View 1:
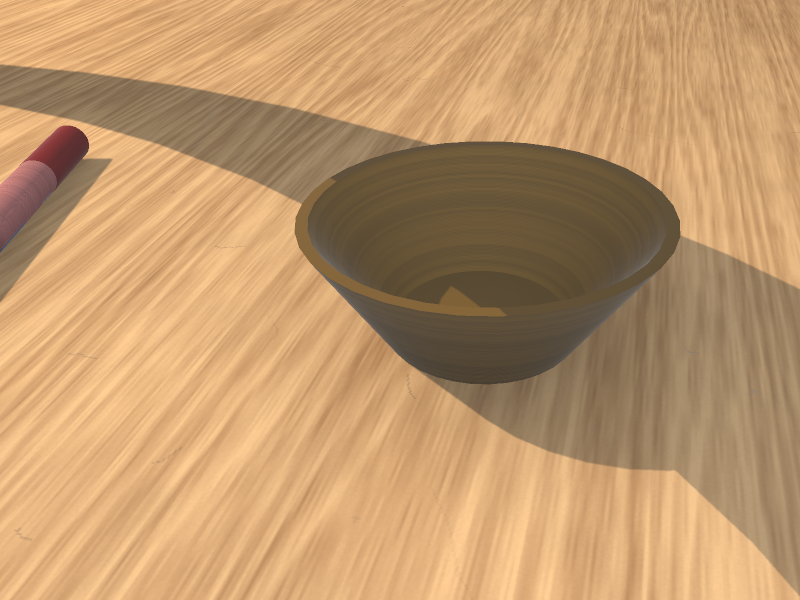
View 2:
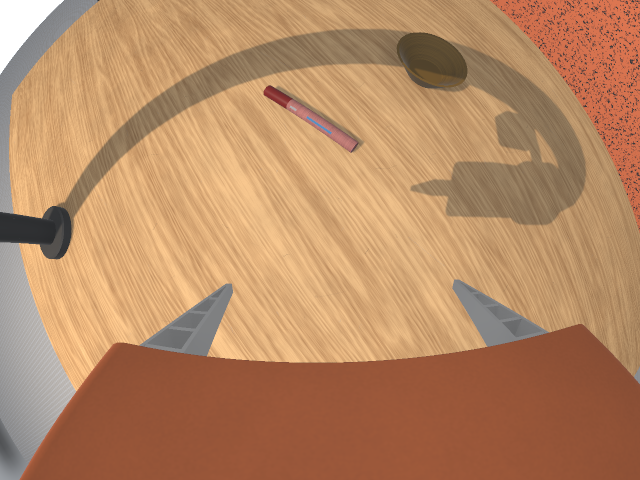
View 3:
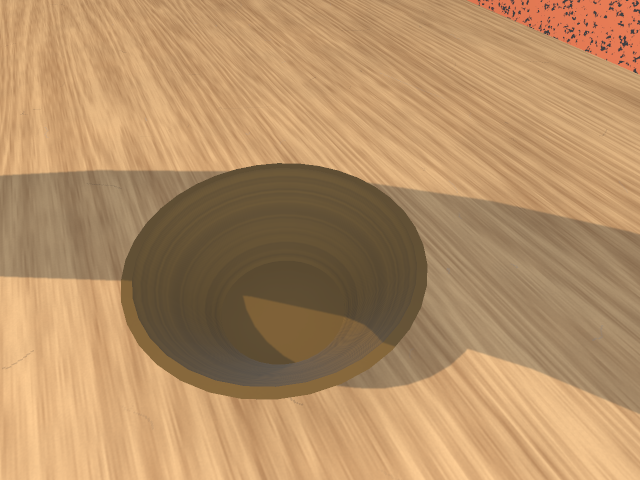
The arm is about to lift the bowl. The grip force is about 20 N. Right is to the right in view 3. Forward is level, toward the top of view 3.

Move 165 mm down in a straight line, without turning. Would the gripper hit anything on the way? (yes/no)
no
